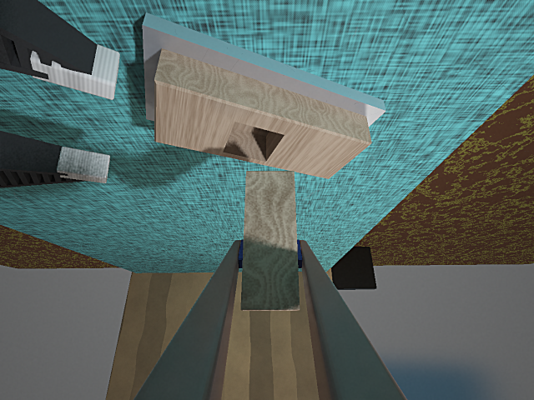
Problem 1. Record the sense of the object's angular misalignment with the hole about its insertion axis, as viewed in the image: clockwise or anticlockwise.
anticlockwise
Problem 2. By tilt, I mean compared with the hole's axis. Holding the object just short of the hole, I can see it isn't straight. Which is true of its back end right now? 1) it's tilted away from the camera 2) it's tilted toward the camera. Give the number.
1
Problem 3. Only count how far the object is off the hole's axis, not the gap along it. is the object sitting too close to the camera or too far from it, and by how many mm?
too close to the camera, 4.3 mm
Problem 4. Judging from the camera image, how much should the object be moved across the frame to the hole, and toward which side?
10.3 mm toward the left
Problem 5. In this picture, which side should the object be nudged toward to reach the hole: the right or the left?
It should be nudged toward the left.
